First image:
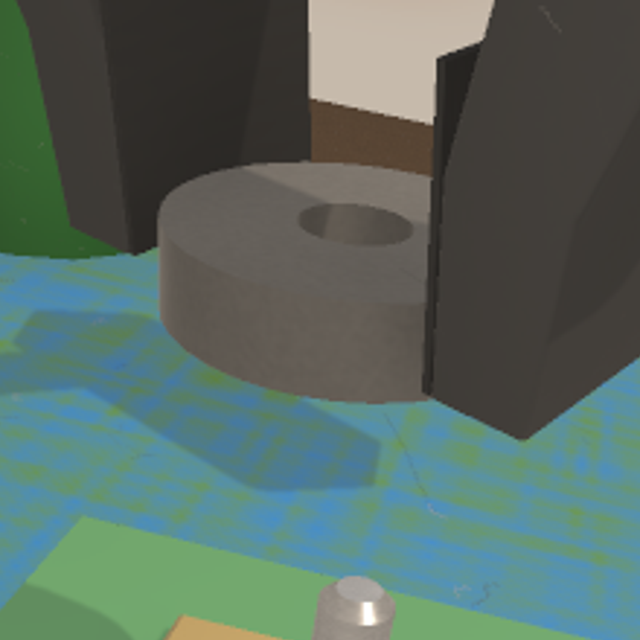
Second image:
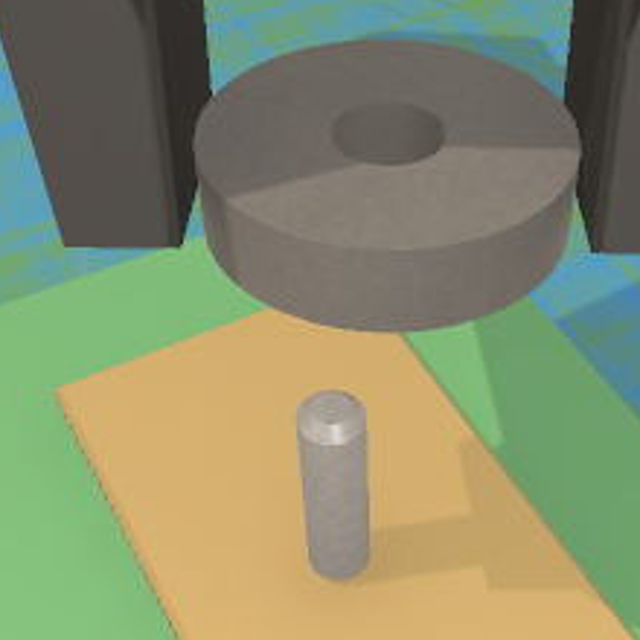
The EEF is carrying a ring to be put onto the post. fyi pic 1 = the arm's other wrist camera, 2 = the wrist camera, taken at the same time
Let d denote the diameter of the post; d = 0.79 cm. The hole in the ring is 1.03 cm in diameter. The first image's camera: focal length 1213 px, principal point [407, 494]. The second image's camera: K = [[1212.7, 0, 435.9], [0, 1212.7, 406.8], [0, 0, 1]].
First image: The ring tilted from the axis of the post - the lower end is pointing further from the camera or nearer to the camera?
further

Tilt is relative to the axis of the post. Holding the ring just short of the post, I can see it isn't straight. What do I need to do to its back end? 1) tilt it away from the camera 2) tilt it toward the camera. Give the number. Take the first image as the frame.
1

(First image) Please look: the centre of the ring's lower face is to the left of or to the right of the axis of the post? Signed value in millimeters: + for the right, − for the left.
-5.6

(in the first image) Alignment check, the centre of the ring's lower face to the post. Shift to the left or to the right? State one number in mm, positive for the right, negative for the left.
+5.6

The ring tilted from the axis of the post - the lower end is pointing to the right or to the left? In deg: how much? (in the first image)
4 degrees right

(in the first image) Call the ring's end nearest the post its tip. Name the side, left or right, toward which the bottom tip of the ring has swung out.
right

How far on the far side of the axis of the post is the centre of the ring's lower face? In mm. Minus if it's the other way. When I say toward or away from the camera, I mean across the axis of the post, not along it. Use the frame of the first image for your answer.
+3.1

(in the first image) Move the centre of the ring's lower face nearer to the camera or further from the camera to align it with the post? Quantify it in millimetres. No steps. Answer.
3.1 mm nearer

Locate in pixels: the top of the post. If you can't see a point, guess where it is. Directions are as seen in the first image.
[359, 589]

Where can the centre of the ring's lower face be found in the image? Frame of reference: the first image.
[347, 316]

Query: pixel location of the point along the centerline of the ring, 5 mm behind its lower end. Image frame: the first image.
[352, 265]

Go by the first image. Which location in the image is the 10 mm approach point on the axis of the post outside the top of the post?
[376, 502]

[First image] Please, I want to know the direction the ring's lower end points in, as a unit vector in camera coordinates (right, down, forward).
[-0.11, 0.84, 0.53]

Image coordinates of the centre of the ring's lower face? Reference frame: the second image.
[387, 215]

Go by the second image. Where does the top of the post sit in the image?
[330, 408]

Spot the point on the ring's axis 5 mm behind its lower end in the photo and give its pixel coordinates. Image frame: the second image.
[388, 169]

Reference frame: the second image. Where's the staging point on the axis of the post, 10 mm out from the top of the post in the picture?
[326, 345]

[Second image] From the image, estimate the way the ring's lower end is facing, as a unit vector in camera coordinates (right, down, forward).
[-0.03, 0.71, 0.70]

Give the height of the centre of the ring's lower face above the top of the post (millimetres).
26.8

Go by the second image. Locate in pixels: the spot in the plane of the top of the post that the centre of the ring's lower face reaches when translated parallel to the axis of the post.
[388, 402]

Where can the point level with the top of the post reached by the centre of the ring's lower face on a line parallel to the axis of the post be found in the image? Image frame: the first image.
[307, 563]

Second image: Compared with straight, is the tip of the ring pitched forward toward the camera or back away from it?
The tip is pitched forward toward the camera.
